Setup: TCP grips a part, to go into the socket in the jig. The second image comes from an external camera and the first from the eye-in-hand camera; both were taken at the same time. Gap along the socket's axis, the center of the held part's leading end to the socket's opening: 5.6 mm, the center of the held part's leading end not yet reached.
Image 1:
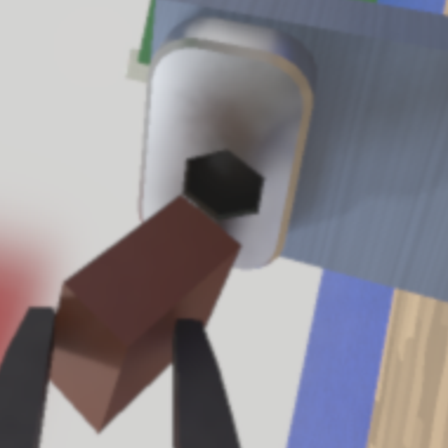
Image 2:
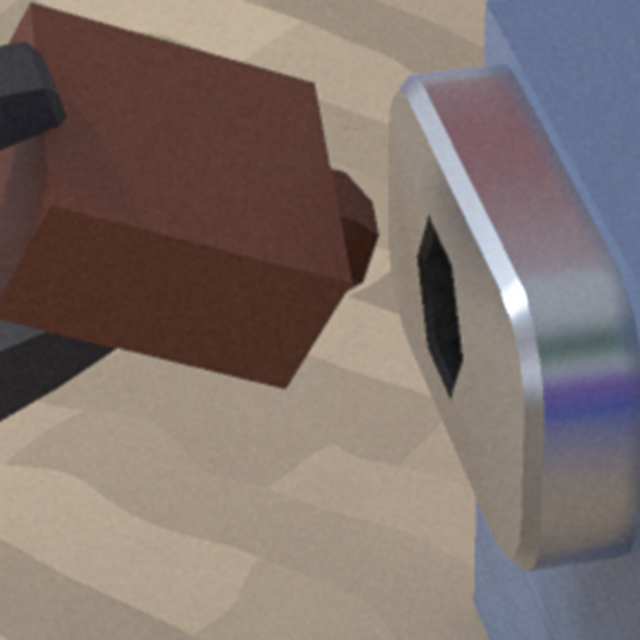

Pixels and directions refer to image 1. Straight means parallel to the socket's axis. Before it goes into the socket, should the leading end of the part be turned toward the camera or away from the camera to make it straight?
away
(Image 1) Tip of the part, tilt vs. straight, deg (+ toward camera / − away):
5°
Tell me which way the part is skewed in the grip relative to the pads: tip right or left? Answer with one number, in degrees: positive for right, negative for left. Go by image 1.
40
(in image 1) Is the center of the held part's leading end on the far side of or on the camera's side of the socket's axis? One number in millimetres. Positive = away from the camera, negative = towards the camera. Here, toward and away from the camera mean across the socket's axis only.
13
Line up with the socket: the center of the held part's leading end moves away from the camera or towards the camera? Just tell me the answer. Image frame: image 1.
towards
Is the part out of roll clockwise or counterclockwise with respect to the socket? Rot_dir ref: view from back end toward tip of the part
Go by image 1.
clockwise
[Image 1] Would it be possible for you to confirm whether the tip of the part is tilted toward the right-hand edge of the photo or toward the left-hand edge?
It is tilted toward the right-hand edge.
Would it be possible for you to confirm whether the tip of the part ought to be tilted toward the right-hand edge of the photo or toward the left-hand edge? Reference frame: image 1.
It ought to be tilted toward the left-hand edge.
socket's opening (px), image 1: [222, 186]
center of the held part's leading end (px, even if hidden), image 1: [211, 249]
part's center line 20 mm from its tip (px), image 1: [151, 301]
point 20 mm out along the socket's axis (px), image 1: [200, 247]
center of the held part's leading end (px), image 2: [357, 248]
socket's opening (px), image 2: [439, 307]
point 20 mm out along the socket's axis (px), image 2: [252, 333]
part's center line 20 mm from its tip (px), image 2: [187, 203]
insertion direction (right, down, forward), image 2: [0.96, -0.13, 0.24]
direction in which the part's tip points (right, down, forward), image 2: [0.88, 0.24, 0.42]
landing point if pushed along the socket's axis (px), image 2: [408, 241]
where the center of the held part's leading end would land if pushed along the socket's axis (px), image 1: [217, 233]
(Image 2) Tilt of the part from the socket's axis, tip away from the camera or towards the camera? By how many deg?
13 deg away
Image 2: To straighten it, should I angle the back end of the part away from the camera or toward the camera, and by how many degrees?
Away from the camera, 13 degrees
